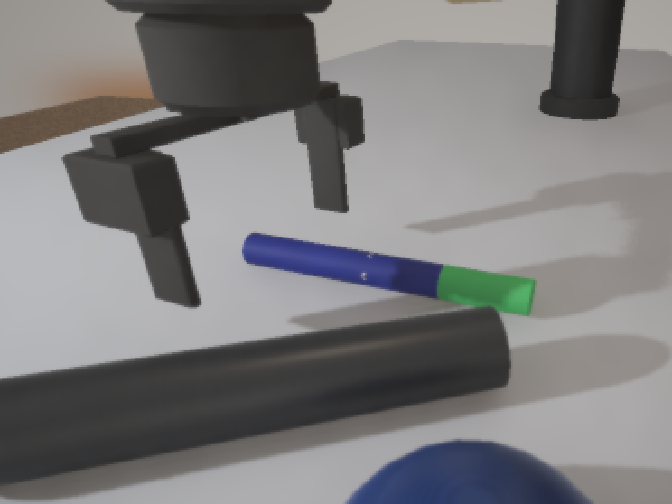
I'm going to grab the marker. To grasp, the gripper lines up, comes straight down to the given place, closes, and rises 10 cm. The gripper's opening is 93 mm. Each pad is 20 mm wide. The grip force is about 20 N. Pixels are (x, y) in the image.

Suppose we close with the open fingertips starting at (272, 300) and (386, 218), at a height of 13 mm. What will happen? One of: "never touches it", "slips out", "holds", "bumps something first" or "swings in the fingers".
slips out
